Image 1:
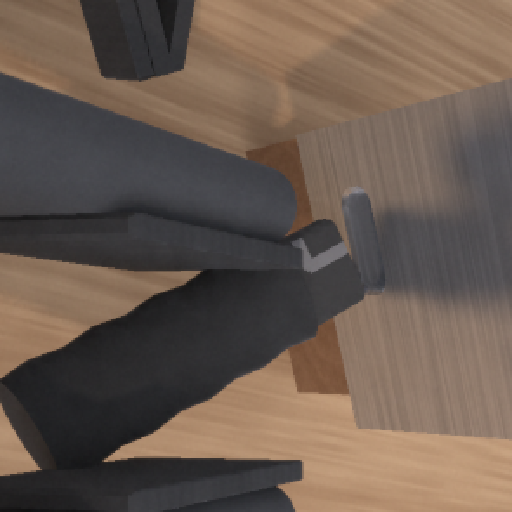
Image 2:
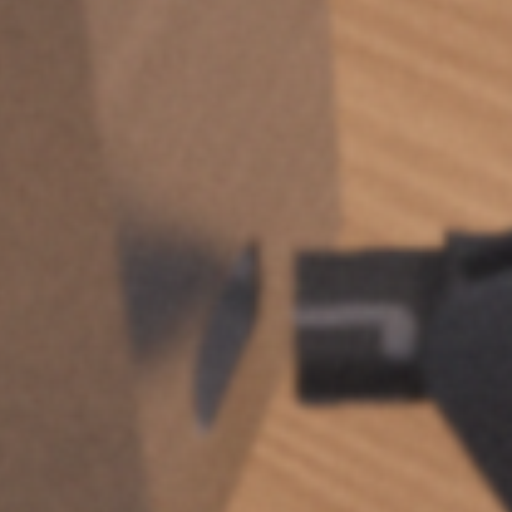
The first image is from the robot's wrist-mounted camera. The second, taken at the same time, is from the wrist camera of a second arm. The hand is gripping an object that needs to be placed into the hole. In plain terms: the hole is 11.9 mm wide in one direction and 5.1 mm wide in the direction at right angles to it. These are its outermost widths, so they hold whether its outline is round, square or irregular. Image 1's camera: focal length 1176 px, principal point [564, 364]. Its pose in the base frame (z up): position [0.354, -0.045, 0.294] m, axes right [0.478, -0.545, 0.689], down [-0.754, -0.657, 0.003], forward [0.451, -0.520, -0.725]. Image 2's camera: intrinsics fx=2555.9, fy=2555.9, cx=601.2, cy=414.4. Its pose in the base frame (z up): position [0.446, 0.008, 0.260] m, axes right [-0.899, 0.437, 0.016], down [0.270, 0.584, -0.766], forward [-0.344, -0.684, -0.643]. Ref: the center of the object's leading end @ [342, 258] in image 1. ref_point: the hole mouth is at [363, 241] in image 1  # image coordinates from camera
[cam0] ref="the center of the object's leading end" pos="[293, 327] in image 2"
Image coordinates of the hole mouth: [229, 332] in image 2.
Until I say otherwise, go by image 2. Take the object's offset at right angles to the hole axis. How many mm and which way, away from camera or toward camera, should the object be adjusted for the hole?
1 mm toward the camera.
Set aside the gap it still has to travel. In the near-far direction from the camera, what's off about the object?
It's too far from the camera.
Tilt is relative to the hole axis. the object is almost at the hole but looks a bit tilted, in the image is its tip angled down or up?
its tip is angled down.
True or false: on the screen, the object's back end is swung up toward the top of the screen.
True
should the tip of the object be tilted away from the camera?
yes
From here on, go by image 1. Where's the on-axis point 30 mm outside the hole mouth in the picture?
[120, 291]
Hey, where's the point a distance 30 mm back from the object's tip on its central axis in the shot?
[117, 383]
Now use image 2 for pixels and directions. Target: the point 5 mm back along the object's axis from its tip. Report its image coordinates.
[388, 324]
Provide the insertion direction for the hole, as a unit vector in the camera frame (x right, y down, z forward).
[-0.99, -0.12, 0.11]
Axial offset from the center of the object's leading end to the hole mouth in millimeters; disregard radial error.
3 mm
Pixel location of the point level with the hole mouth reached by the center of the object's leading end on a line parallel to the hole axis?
[237, 320]
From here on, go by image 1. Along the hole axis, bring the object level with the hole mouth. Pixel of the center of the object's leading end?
[364, 254]
